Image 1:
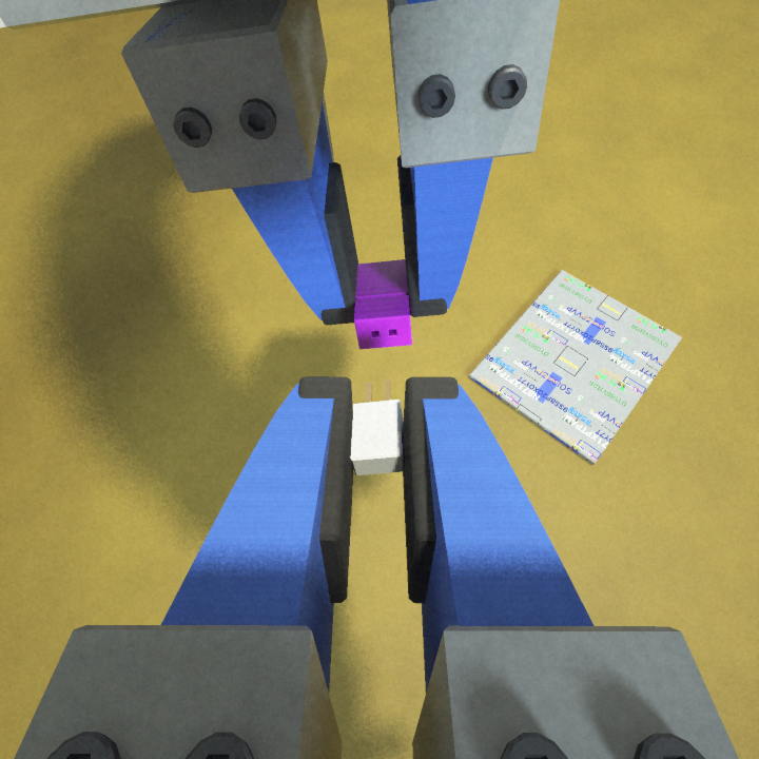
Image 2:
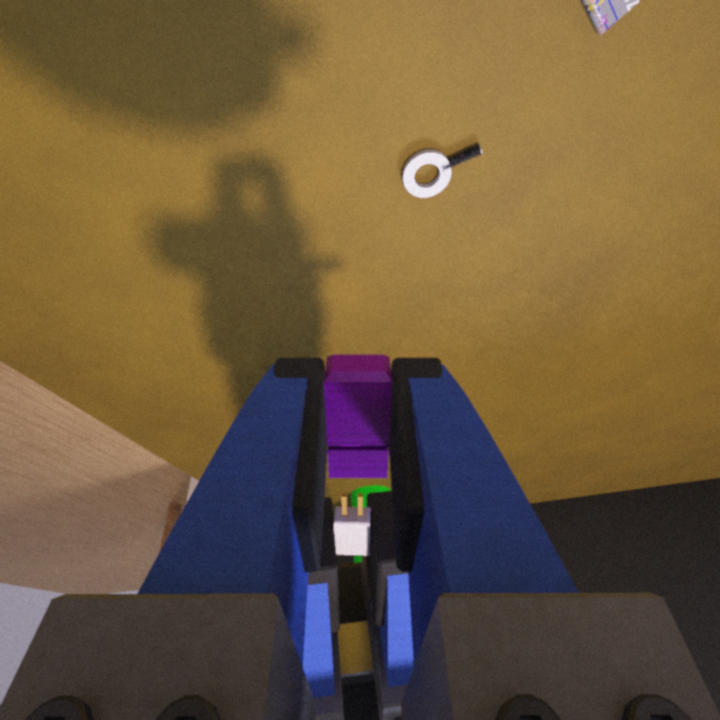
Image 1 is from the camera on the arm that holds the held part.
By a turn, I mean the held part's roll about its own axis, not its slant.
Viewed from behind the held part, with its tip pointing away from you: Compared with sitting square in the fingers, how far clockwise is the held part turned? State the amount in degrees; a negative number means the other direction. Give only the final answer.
-8.4
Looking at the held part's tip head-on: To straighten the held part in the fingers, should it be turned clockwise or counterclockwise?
counterclockwise
